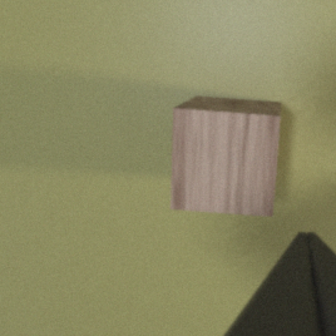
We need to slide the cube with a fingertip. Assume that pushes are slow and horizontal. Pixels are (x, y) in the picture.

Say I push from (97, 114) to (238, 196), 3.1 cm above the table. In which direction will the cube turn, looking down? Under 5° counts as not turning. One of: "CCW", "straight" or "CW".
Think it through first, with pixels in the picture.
In the picture, it goes mostly right.
The center of mass is at (231, 150). Projected to the push's height, it's at (228, 154).
The push's line passes below the center of mass.
Pushing right, below the center of mass, turns it counterclockwise.
Answer: CCW
